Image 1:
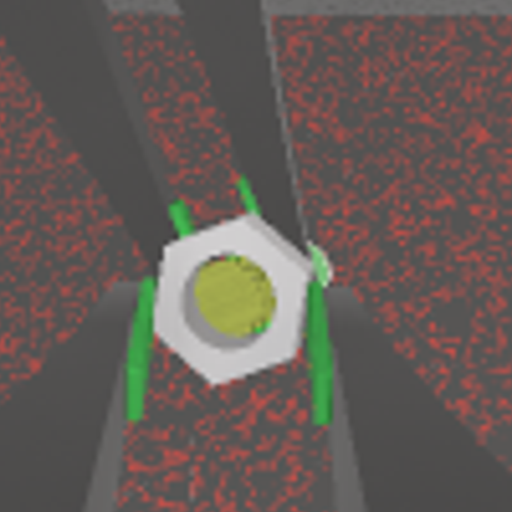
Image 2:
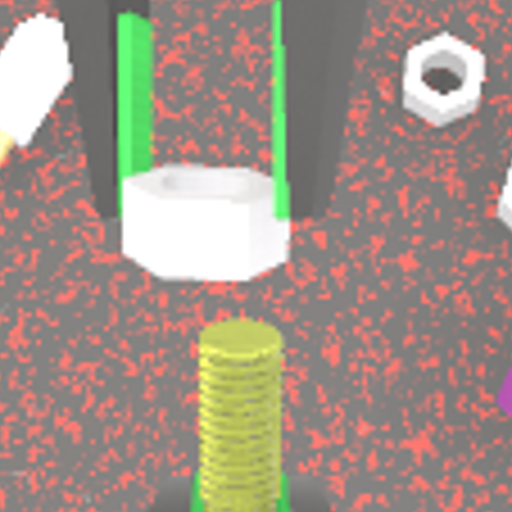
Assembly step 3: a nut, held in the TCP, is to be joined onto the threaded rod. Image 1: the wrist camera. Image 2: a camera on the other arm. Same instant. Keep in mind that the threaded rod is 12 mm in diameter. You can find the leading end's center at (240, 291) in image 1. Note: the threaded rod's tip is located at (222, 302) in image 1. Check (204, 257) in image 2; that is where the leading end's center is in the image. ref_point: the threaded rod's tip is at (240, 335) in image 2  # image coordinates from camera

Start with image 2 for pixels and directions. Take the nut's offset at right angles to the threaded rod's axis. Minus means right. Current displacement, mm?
4.8 mm
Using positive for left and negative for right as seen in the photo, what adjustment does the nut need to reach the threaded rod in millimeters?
-4.8 mm
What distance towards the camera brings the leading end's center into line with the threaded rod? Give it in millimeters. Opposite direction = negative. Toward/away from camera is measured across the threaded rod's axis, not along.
-0.6
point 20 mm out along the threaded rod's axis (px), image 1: (199, 310)
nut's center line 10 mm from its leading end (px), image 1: (228, 301)
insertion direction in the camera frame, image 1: [0.11, 0.15, 0.98]
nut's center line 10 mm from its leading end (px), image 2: (207, 184)
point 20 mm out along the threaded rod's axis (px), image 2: (240, 198)
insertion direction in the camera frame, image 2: [0.00, 0.92, 0.39]
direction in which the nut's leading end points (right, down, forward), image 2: [-0.05, 0.95, 0.31]
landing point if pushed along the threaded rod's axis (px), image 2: (205, 337)
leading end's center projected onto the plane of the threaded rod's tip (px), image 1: (250, 287)
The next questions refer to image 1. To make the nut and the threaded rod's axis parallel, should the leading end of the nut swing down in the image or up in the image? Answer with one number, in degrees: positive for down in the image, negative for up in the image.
5
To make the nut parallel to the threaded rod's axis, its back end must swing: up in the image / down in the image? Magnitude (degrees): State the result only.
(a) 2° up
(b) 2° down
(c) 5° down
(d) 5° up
d
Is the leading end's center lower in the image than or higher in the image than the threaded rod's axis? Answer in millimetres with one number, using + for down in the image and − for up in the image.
-2.2
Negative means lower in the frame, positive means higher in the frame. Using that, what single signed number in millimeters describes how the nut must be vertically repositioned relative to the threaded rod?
-2.2 mm
